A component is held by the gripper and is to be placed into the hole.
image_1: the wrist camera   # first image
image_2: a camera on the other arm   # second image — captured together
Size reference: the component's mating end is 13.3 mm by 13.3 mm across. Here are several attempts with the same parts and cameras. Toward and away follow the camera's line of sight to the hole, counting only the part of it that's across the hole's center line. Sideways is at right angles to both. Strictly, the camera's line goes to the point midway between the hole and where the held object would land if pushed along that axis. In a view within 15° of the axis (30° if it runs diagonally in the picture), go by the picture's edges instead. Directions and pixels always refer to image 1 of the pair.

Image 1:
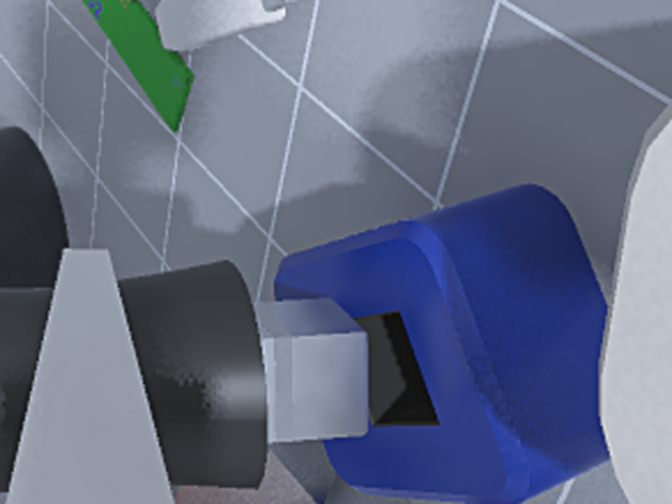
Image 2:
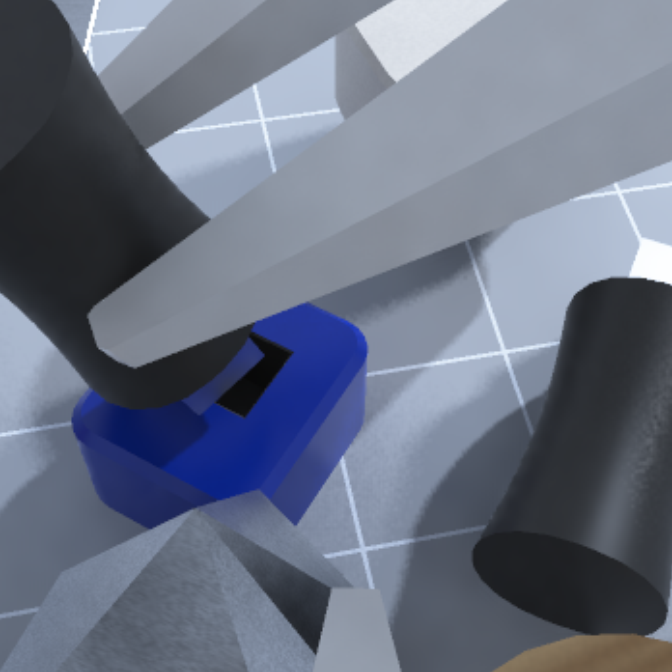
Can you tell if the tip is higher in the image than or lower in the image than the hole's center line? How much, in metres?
0.0023 m higher
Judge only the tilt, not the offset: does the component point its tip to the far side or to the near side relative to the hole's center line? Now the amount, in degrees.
14.2 degrees to the near side
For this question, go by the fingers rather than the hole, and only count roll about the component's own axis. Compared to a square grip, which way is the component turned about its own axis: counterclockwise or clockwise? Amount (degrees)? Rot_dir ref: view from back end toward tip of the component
16.9 degrees counterclockwise
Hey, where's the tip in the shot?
[350, 363]
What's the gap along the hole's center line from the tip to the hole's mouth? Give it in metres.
0.0030 m

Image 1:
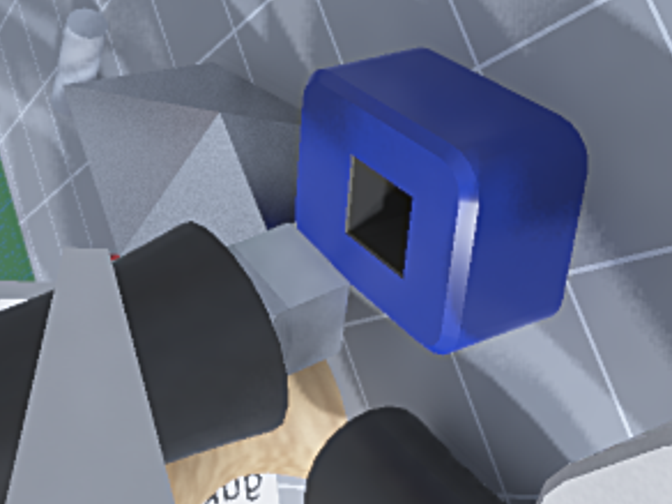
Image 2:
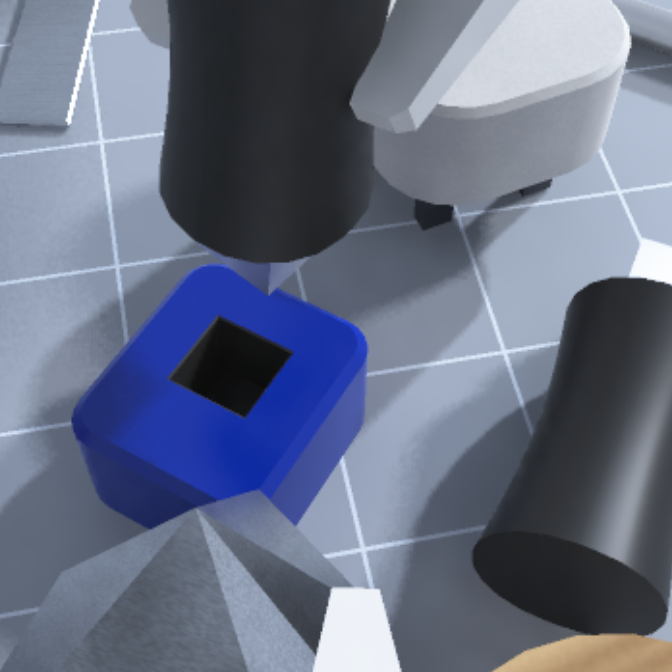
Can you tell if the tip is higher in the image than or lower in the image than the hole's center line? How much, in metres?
0.0070 m lower
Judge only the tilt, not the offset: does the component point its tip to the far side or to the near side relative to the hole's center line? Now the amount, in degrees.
2.9 degrees to the near side
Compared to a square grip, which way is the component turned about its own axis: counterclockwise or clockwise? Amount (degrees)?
8.6 degrees clockwise
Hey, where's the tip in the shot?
[317, 285]
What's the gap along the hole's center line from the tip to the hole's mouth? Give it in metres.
0.0181 m

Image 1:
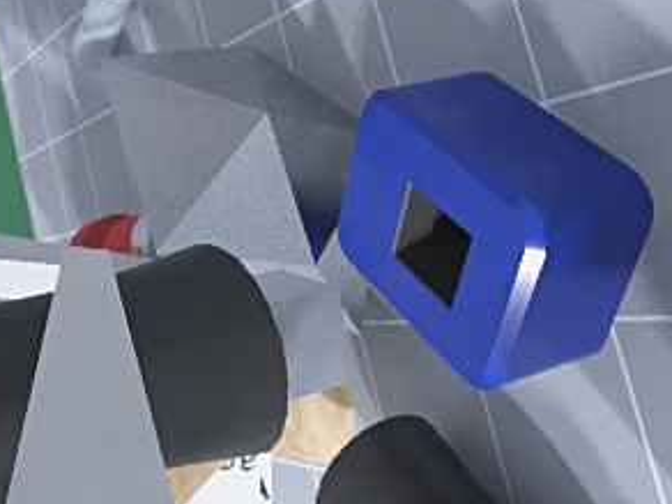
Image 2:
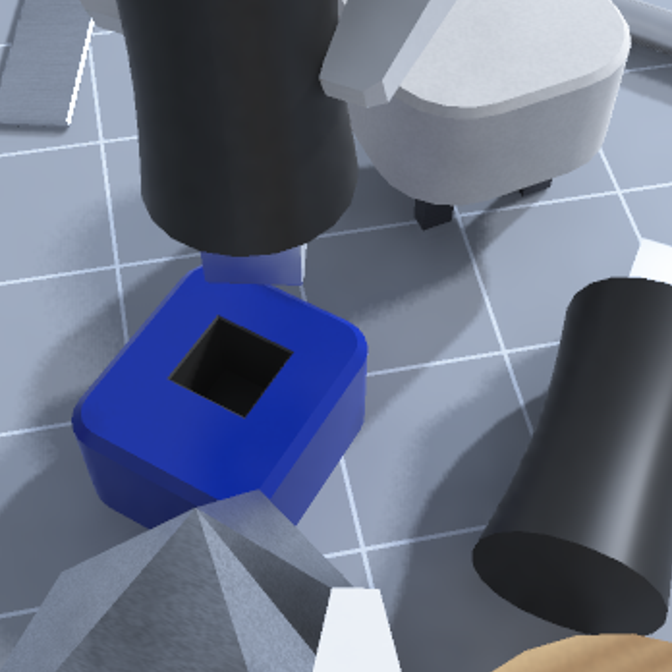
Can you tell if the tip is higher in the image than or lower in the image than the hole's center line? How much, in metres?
0.0063 m lower
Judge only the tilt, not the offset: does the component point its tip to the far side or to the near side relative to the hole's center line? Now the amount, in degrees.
2.3 degrees to the far side
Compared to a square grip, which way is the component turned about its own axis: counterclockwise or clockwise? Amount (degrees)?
20.0 degrees counterclockwise
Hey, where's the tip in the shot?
[315, 323]
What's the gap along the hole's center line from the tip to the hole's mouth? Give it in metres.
0.0237 m

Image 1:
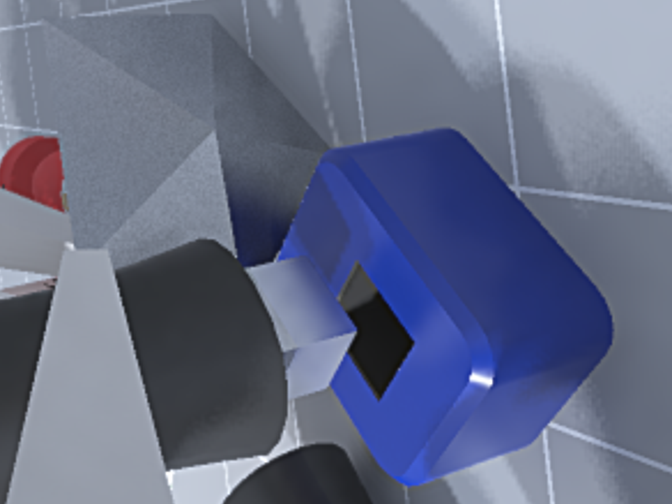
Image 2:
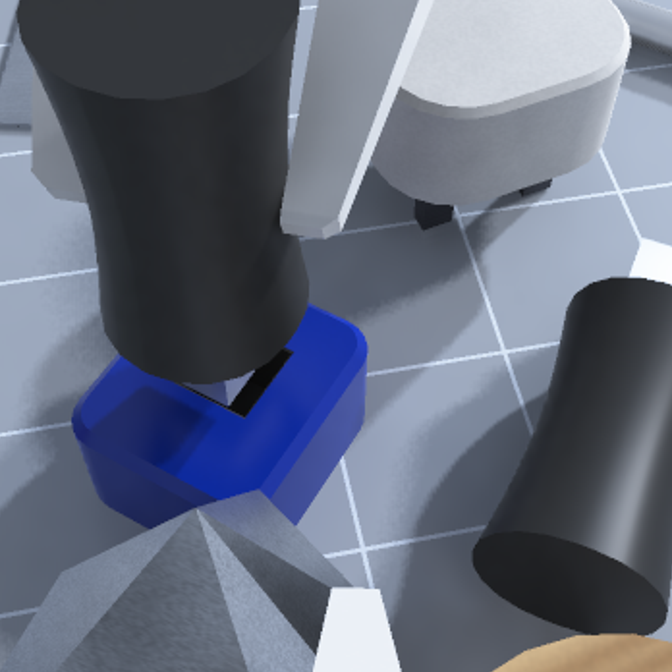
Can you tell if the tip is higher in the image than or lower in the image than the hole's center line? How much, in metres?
0.0030 m higher
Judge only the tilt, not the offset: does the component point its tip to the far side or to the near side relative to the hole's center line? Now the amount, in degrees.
0.0 degrees
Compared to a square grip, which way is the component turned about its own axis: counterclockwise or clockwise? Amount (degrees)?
18.7 degrees clockwise
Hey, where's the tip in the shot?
[318, 320]
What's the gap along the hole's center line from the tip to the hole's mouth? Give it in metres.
0.0061 m
